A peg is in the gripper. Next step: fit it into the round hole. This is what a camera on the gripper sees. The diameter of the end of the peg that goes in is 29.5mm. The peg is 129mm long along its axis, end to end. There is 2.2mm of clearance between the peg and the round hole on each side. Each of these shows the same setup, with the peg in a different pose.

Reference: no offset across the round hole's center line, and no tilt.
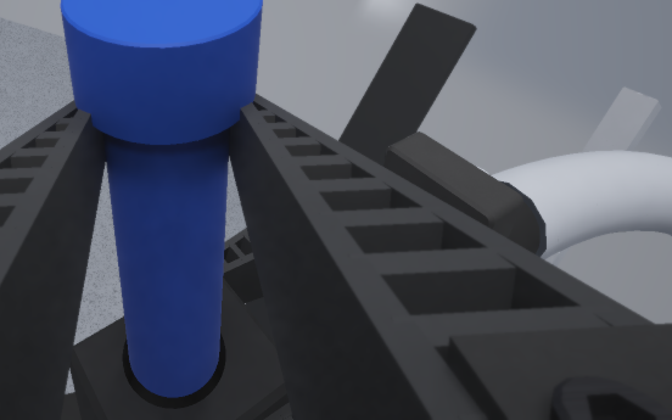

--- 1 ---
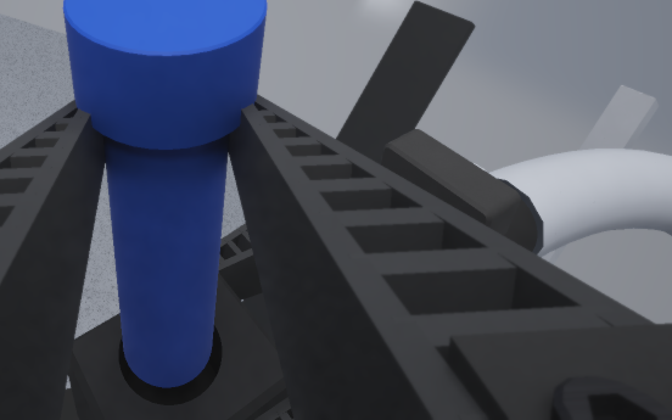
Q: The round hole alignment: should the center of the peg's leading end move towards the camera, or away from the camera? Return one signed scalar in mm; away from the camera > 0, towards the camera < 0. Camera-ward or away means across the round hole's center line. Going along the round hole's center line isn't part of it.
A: -2.7

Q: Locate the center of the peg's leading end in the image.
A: (167, 340)

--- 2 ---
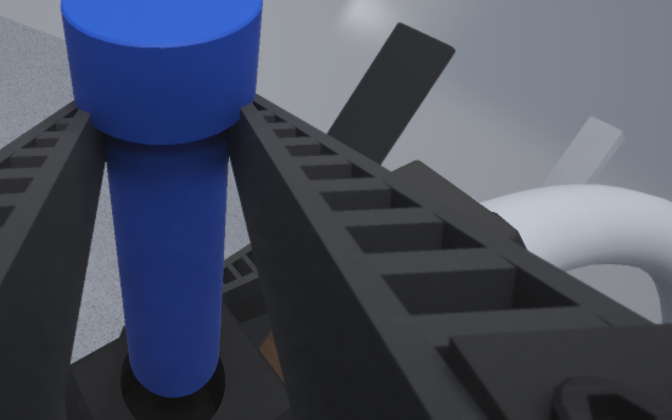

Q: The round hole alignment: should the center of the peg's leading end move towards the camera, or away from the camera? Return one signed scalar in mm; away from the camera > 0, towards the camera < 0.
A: -5.5

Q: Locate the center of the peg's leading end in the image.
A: (174, 349)

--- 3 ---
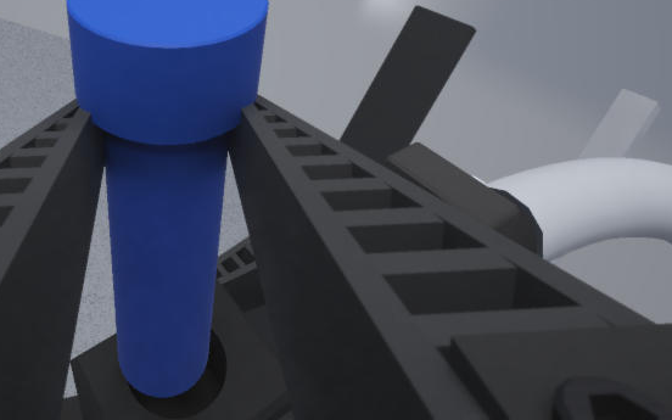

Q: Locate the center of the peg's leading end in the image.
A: (163, 349)

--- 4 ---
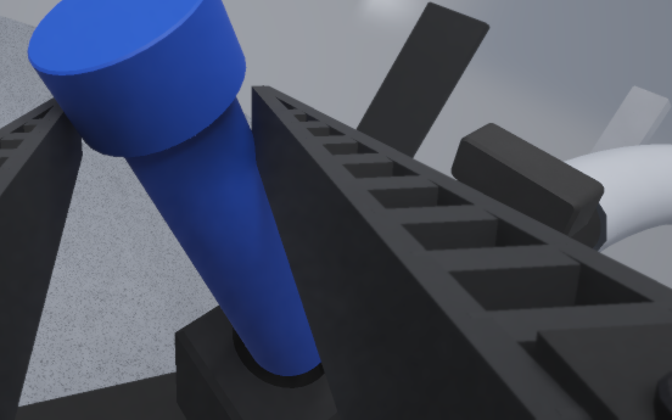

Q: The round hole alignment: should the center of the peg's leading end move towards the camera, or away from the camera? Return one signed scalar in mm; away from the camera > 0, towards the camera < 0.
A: 1.7

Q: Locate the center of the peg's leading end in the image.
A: (288, 327)

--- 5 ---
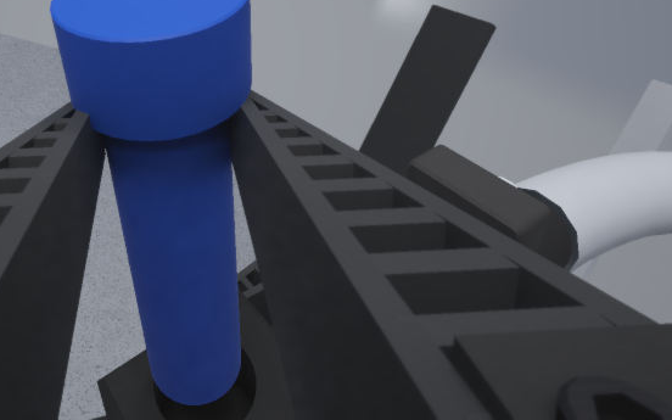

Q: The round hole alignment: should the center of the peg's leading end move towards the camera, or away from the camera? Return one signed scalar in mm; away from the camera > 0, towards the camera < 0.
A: -2.0

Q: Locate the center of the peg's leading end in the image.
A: (195, 356)

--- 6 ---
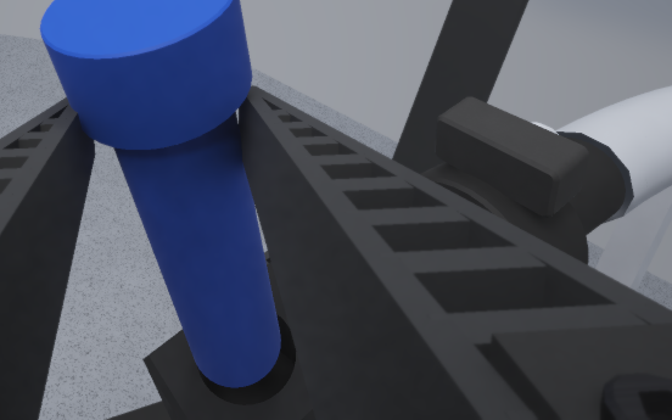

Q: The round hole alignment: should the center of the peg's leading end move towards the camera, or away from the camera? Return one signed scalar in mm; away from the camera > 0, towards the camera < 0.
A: 0.6

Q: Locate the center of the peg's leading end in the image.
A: (235, 339)

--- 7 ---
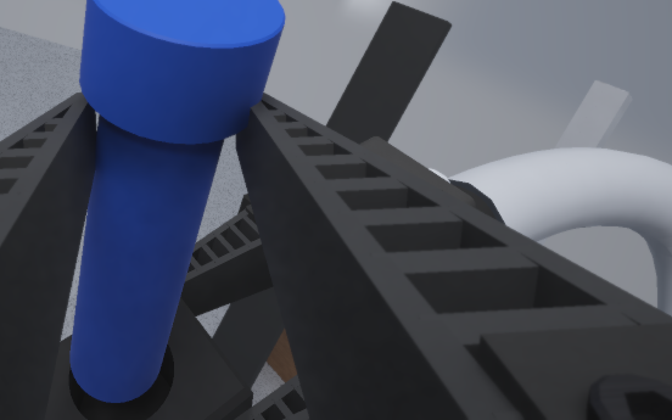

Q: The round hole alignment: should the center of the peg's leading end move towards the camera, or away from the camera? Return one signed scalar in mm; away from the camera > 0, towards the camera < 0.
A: -2.5

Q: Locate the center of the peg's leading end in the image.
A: (116, 353)
